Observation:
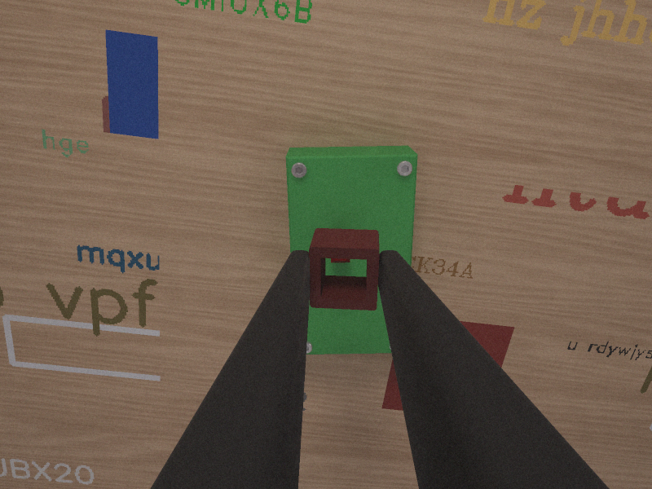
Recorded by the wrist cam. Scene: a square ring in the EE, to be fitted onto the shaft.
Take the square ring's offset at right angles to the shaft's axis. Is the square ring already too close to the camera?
Yes

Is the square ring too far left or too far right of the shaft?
right

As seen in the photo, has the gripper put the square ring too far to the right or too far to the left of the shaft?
It has put it too far to the right.

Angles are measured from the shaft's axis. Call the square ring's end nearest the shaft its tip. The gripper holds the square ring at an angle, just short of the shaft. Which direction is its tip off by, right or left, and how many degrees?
Right, 6 degrees
